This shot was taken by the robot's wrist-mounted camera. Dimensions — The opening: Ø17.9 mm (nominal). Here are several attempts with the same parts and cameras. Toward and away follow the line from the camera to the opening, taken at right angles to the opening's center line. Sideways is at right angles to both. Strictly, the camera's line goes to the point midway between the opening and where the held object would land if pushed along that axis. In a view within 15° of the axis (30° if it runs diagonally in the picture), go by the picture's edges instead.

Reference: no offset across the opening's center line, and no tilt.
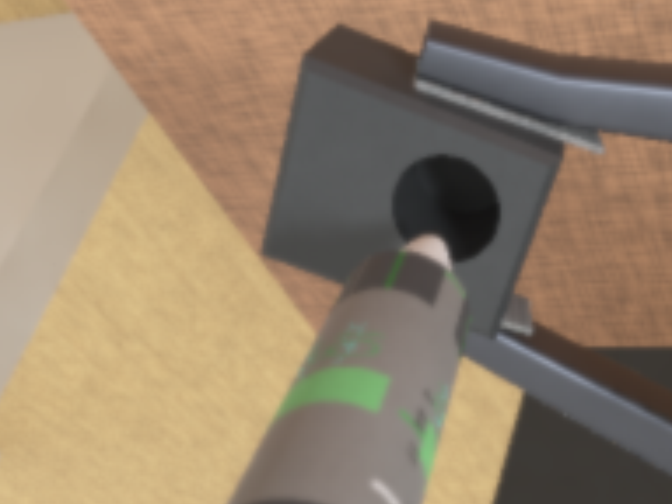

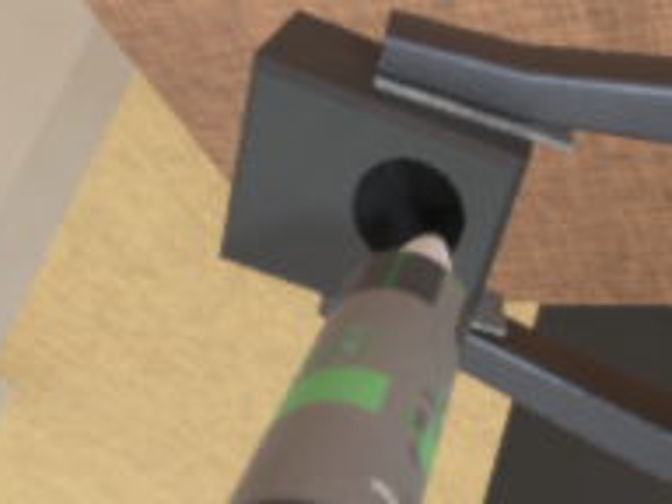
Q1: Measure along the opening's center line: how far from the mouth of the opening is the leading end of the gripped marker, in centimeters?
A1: 0.41 cm

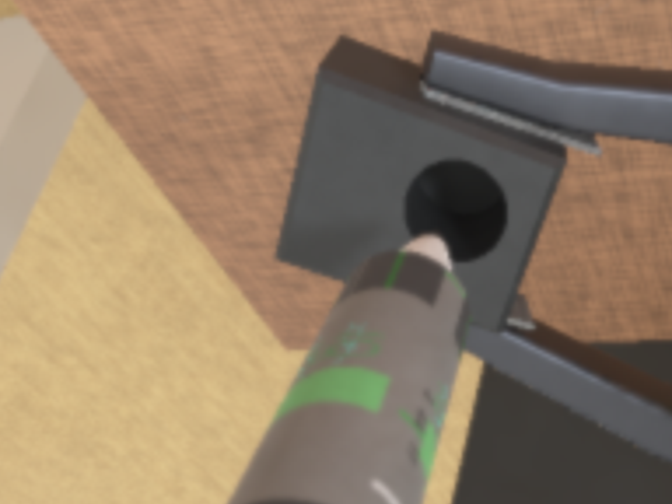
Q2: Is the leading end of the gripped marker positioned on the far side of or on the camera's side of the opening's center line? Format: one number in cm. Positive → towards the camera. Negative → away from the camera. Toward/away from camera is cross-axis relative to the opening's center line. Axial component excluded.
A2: 0.25
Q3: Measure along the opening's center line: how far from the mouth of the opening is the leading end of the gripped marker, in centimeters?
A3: 1.96 cm

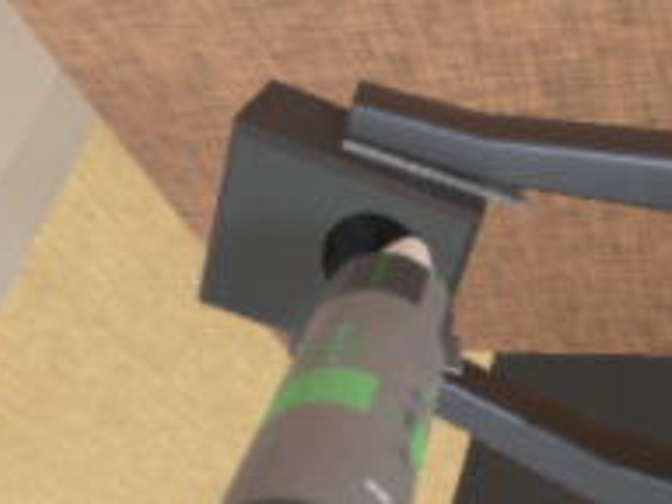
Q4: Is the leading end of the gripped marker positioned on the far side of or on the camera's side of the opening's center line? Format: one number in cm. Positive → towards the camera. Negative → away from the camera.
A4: 1.36
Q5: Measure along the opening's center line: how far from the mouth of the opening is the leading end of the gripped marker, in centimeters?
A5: 1.47 cm

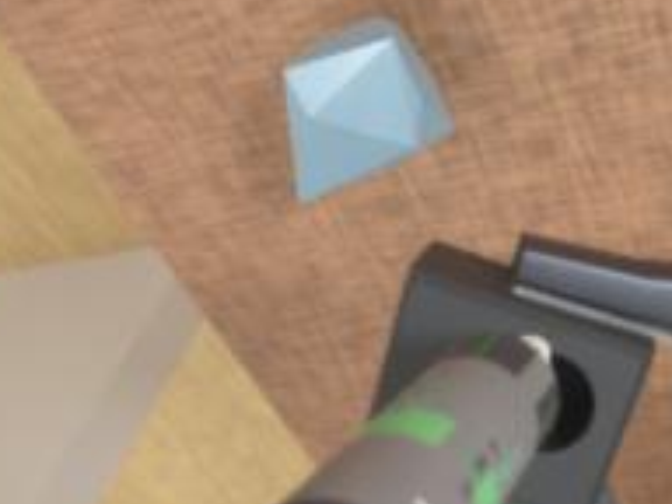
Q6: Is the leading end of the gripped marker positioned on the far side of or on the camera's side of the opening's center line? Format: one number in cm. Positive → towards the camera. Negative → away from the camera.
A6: 1.16
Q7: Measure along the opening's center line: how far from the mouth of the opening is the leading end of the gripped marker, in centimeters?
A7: 0.32 cm

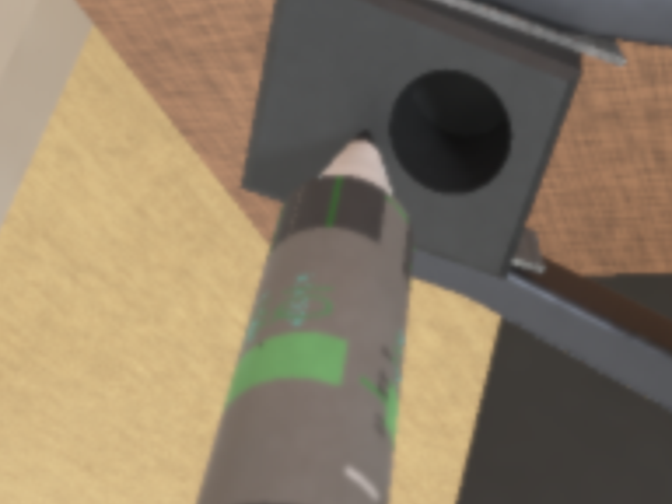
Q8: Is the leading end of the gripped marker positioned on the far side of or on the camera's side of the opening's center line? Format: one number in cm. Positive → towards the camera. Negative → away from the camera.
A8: -0.50
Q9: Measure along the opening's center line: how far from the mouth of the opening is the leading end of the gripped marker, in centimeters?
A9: 0.02 cm

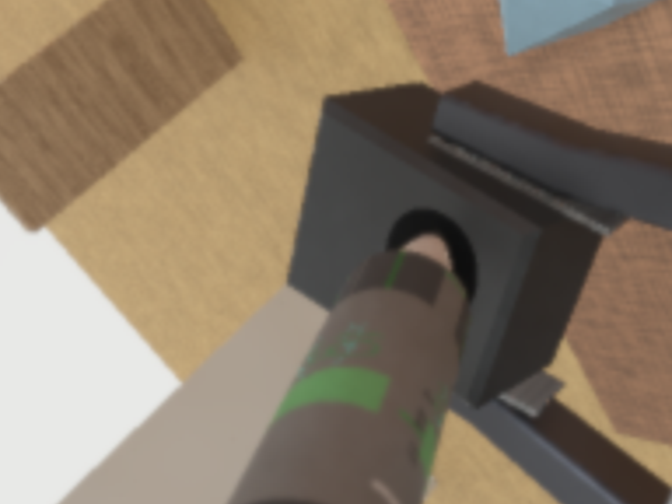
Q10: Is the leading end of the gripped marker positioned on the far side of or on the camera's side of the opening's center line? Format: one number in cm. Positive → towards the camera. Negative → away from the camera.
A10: 0.41
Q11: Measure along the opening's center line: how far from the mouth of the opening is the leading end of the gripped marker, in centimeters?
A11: 0.12 cm

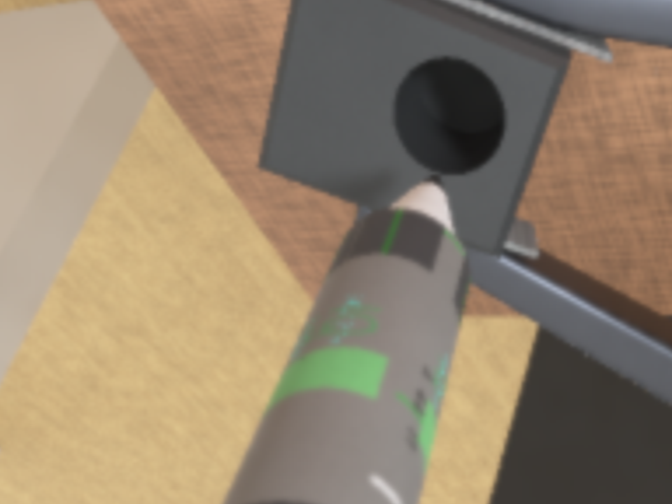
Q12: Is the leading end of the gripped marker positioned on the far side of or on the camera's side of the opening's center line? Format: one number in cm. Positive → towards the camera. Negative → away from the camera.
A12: -0.47
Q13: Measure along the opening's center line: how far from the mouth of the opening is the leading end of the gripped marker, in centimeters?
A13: 1.51 cm
